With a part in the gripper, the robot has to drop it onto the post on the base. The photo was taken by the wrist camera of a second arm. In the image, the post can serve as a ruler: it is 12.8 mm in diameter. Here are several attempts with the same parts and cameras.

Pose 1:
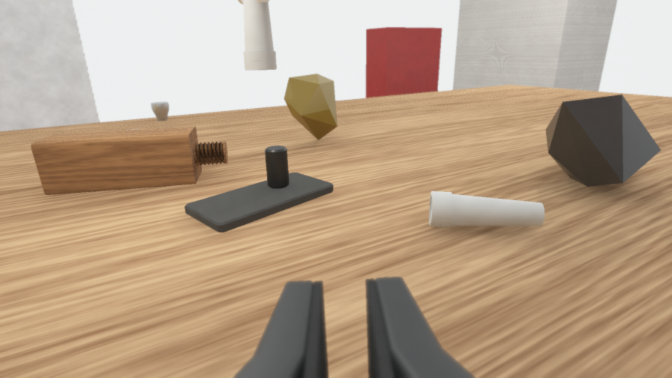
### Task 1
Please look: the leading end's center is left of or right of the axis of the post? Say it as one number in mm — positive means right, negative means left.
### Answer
-5
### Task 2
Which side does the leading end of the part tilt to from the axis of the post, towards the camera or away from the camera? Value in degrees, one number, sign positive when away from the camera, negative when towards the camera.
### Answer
-1.2
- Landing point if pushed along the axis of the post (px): (267, 148)
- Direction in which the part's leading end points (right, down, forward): [0.02, 0.95, 0.32]
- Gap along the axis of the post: 43 mm

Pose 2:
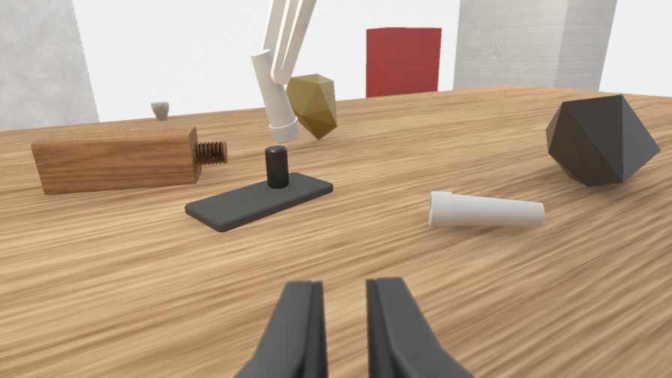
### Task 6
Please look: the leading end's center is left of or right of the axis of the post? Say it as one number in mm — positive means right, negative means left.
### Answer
8
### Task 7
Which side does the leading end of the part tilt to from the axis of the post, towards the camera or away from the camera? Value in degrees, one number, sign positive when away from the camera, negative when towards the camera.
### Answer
10.0
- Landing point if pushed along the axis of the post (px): (288, 144)
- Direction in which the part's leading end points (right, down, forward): [0.24, 0.83, 0.51]
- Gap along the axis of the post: 5 mm

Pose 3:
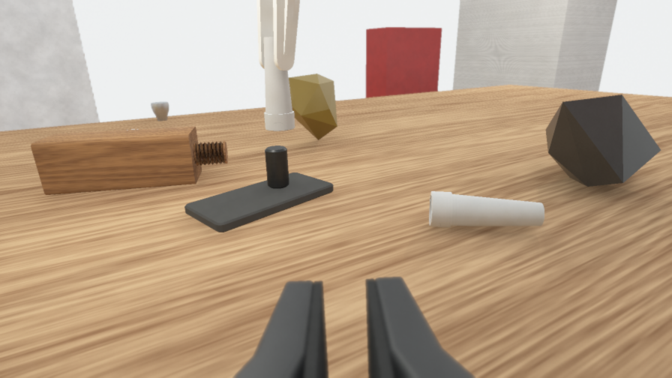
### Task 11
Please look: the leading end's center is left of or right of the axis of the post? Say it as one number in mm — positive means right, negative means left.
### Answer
3
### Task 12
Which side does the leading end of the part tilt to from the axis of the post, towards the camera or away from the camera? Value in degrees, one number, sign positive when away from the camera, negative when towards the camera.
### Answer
-0.7
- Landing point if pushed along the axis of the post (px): (281, 146)
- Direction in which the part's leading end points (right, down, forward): [0.02, 0.94, 0.33]
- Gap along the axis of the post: 10 mm

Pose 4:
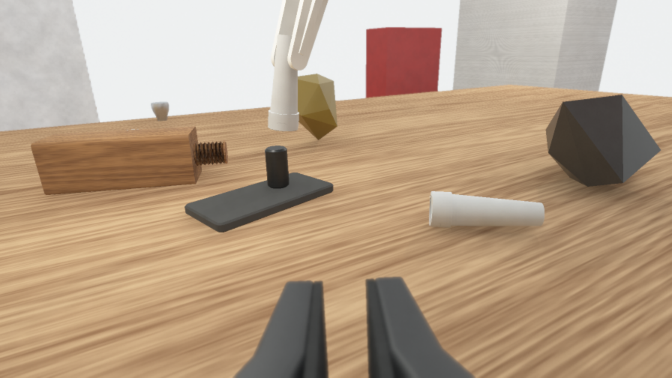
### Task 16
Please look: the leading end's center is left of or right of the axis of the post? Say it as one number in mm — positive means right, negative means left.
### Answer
5
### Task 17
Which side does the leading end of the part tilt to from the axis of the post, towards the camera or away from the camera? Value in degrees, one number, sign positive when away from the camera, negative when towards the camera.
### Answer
1.6
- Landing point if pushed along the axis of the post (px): (284, 147)
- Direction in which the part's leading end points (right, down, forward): [-0.10, 0.93, 0.35]
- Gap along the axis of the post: 11 mm

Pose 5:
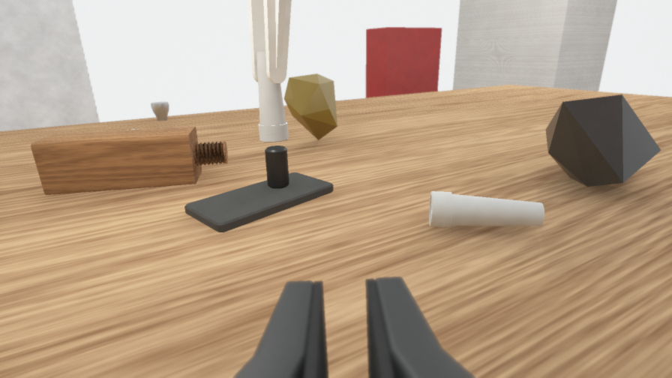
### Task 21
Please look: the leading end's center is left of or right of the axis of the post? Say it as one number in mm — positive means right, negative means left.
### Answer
0
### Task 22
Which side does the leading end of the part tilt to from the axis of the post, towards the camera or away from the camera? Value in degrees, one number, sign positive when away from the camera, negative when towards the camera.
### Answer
-2.2
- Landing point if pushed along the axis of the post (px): (274, 144)
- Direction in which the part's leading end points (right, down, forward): [0.04, 0.95, 0.31]
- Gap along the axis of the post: 3 mm

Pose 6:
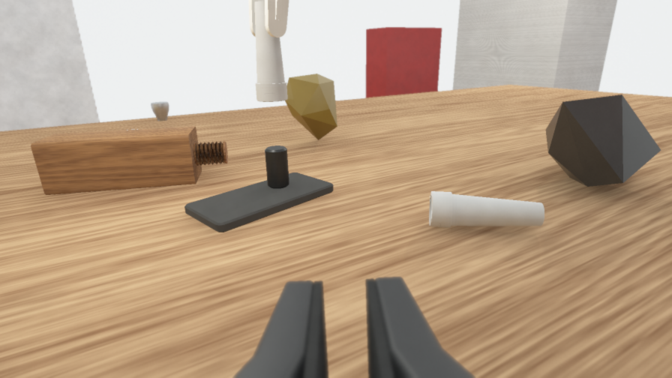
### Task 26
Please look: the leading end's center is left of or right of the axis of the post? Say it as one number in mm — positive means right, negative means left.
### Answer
0
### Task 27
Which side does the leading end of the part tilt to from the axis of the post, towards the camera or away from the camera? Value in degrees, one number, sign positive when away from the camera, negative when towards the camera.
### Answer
0.0
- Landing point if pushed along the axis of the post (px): (275, 147)
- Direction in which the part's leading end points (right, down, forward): [0.02, 0.94, 0.34]
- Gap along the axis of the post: 27 mm

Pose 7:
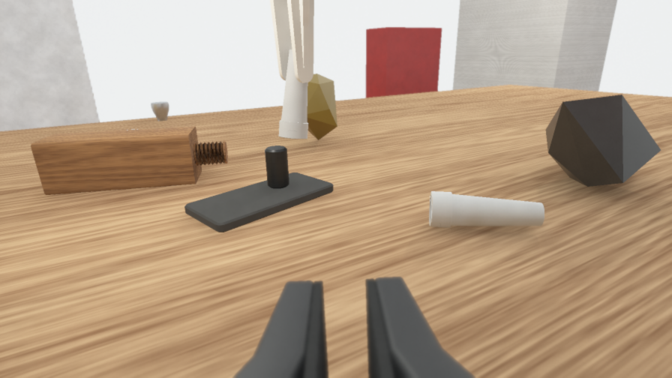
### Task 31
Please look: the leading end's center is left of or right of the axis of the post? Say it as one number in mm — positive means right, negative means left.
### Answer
10
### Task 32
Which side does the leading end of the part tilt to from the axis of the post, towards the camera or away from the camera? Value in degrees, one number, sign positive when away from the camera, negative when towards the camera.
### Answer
-7.1
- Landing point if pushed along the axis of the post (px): (293, 144)
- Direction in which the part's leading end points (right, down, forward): [-0.09, 0.97, 0.21]
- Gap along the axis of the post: 4 mm

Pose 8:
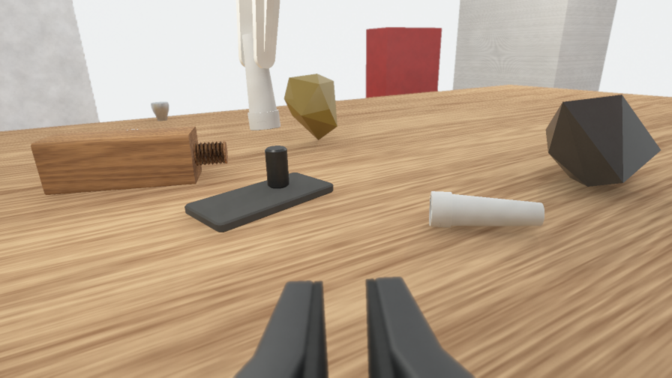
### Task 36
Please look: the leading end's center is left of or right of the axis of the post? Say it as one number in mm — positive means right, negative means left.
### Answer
-5
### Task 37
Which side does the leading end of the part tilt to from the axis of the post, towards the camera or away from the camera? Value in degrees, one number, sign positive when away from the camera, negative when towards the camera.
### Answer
-5.1
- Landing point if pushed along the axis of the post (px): (267, 149)
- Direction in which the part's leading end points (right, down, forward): [0.09, 0.96, 0.26]
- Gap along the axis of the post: 12 mm
